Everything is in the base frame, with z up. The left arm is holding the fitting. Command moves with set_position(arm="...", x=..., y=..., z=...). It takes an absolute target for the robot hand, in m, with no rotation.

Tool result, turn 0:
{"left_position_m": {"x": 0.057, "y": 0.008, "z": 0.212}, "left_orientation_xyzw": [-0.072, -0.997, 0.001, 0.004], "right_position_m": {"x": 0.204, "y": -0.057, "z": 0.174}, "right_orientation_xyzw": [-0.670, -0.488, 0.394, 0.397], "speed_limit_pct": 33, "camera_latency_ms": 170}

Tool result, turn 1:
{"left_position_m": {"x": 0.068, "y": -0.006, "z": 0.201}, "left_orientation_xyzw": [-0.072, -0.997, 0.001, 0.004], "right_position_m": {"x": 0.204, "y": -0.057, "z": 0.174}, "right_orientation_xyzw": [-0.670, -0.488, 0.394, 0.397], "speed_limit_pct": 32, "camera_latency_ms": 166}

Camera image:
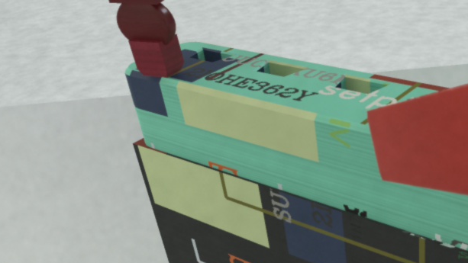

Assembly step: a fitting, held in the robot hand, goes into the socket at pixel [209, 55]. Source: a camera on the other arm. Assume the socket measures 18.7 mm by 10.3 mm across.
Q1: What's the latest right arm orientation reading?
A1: [-0.670, -0.488, 0.394, 0.397]

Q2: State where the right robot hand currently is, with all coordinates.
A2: {"x": 0.204, "y": -0.057, "z": 0.174}

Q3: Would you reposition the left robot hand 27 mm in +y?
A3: set_position(arm="left", x=0.068, y=0.021, z=0.201)

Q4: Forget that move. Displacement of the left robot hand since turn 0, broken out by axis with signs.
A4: {"x": 0.011, "y": -0.014, "z": -0.011}
